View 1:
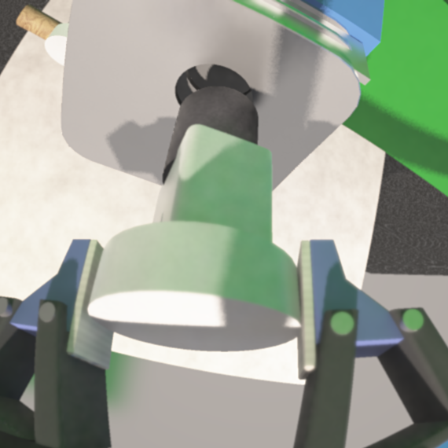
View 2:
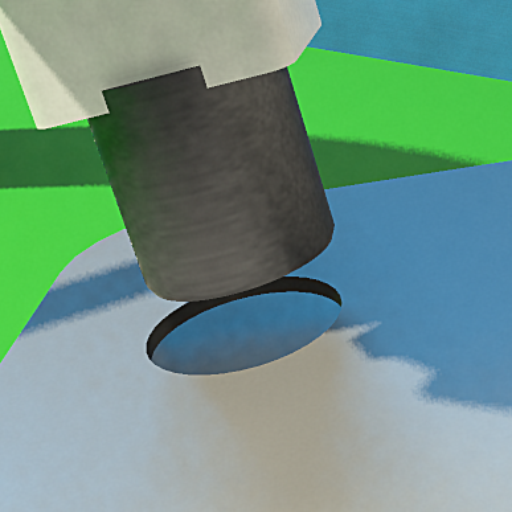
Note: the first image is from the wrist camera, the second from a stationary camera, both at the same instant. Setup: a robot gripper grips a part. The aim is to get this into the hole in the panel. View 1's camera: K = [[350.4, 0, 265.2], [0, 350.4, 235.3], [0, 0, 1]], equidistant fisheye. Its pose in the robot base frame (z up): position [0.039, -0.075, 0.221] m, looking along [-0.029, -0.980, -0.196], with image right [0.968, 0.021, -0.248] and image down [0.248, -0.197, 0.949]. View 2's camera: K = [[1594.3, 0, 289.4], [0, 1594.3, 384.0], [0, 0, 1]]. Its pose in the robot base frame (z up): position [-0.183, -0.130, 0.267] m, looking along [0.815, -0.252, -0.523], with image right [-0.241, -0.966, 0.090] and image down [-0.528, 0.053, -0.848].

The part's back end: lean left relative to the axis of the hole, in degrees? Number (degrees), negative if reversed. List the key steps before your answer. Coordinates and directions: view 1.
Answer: Tip at (218, 116)
50 mm back along its center line: (202, 243)
If it were straight, that would be at (185, 245)
The difference has a component of 15.4 px right
At about 3.77 px/mm, that's 15.4 / 3.77 = 4.1 mm
Its back end leans asin(4.1 / 50) = 5° that way, so its tip points left
Answer: -5
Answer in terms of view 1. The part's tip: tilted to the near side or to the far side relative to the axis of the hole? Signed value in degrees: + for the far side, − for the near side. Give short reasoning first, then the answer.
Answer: If it were straight, the part would be seen about 44° from end-on
It's seen about 41° from end-on
Its back end leans 44 - 41 = 3° to the near side, so its tip points to the far side
Answer: +3
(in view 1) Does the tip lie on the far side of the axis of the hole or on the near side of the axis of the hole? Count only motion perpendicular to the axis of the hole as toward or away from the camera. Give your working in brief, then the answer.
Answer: View 1: tip at (218, 116), hole at (213, 96)
View 2: tip at (242, 260), hole at (243, 323)
Let g be the gap along the axis, d the offset away from view 1's camera, and s the offset to the right in view 1
s ≈ 3.9 mm
In view 1 it looks 6.3 mm out along the axis: 0.65 g + 0.76 d - 0.02 s = 6.3
In view 2 it looks 8.6 mm out along the axis: 0.91 g - 0.07 d + 0.42 s = 8.6
Solving: g = 7.8 mm, d = 1.7 mm
Answer: Far side
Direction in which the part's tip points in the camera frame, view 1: [0.01, -0.86, 0.51]
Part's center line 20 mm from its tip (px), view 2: (198, 126)
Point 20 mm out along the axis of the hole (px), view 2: (206, 193)
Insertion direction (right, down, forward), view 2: [0.23, 0.86, 0.46]
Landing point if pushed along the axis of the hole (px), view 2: (255, 308)
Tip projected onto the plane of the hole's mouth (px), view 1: (222, 102)
